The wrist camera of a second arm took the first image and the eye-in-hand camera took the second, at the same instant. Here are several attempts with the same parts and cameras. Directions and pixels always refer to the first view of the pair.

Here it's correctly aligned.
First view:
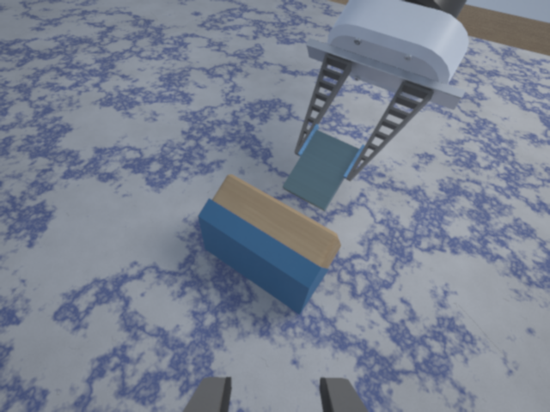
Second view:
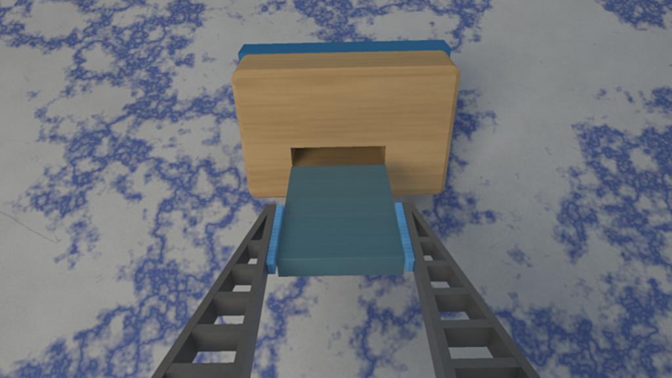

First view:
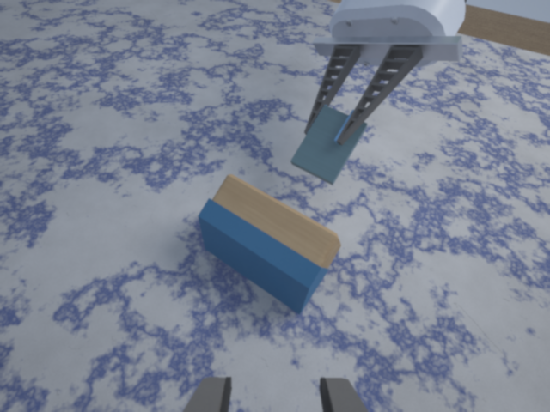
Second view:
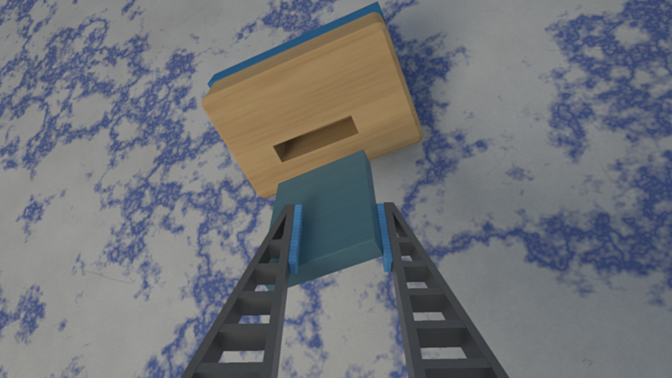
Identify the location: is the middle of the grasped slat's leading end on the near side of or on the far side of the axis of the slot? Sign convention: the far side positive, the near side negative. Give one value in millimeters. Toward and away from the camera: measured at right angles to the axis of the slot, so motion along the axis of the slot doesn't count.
1.0
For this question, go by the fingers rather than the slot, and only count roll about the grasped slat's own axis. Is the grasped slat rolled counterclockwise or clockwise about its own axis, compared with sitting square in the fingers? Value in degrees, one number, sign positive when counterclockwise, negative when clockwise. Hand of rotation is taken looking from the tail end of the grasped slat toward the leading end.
23
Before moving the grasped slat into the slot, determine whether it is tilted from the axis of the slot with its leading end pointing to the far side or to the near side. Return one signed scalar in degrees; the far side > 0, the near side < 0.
0
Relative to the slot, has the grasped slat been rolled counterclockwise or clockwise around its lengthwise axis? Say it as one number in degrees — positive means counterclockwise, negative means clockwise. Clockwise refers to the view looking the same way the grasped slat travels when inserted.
2
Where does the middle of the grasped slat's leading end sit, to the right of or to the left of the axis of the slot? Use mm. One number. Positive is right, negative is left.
-4.4
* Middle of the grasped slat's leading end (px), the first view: (311, 173)
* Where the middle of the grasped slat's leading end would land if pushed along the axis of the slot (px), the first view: (288, 210)
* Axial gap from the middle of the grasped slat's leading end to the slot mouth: 30.1 mm

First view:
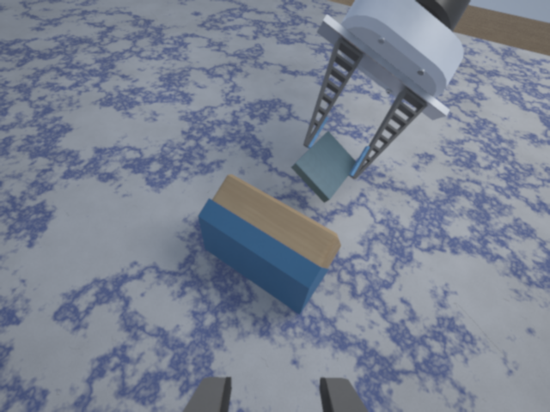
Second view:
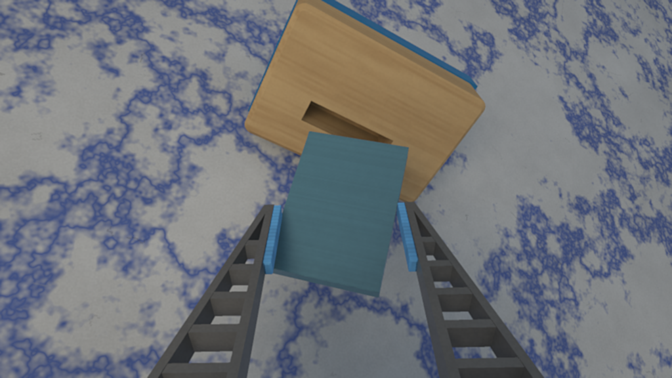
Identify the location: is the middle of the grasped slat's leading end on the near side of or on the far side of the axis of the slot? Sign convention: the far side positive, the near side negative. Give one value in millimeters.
-6.3
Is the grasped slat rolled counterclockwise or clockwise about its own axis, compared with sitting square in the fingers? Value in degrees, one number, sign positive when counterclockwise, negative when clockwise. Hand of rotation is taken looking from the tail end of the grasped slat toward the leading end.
4
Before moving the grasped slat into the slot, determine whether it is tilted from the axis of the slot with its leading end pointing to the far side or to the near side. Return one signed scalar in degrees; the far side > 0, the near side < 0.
-33
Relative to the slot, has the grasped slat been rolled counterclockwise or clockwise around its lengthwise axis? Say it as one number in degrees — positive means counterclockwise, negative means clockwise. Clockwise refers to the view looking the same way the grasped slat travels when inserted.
29
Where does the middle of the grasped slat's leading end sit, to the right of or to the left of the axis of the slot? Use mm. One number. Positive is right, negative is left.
-1.4
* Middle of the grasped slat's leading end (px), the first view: (310, 183)
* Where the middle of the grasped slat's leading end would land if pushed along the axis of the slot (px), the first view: (292, 212)
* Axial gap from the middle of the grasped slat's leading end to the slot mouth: 22.3 mm

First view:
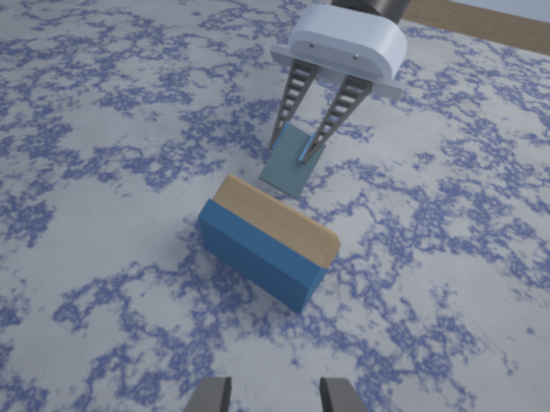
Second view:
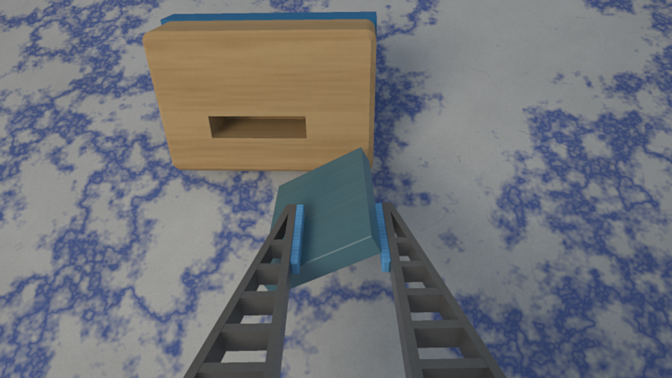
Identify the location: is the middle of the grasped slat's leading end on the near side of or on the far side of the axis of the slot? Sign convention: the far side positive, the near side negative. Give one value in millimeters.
19.4
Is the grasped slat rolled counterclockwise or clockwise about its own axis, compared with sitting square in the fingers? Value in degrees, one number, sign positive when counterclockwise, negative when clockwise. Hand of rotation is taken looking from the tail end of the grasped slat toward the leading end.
27
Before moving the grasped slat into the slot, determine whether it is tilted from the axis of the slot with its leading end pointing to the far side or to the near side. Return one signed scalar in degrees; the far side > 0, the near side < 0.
-3
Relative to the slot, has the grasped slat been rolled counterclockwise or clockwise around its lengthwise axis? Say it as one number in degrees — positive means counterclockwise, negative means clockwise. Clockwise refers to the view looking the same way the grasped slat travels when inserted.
27
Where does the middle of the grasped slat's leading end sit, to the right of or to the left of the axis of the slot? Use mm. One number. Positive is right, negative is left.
-19.3
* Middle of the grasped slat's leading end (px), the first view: (277, 188)
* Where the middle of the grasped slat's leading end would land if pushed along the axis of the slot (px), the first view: (270, 201)
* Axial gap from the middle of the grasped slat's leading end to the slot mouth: 11.2 mm
